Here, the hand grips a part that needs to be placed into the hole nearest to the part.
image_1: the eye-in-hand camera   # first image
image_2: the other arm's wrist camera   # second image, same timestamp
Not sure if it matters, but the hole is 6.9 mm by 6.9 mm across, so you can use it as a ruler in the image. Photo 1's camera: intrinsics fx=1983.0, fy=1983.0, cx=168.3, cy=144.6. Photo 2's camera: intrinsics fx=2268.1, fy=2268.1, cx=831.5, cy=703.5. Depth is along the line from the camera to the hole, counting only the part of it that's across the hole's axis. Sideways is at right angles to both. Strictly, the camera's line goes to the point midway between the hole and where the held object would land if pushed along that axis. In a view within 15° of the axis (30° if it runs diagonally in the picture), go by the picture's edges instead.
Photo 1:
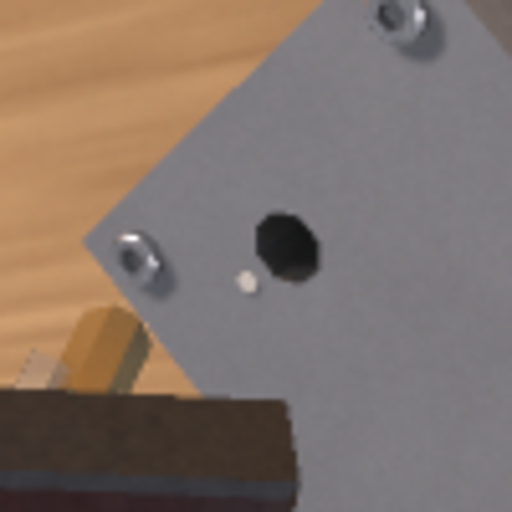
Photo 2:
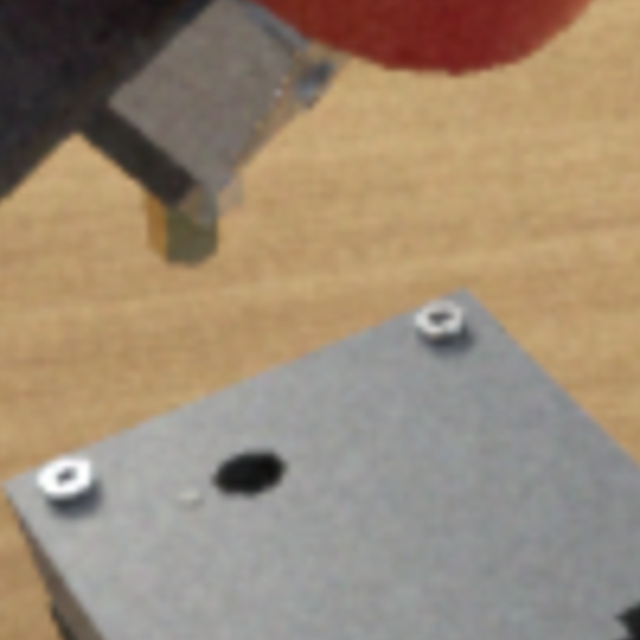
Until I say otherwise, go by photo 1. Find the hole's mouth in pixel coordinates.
(287, 248)

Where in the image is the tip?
(115, 333)

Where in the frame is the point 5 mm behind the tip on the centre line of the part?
(98, 369)

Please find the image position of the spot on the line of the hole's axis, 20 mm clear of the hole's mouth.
(168, 331)

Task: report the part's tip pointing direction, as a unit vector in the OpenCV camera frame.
[0.27, -0.52, 0.81]

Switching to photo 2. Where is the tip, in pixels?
(183, 242)

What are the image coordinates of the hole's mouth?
(249, 473)

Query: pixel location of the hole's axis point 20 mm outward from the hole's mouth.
(199, 314)

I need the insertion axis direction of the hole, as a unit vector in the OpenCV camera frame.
[0.05, 0.69, 0.72]

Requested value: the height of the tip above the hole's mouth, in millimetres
26.4

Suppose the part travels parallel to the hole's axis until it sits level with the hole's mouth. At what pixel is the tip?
(250, 457)

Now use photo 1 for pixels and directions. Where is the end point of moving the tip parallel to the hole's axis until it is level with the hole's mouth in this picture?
(279, 222)
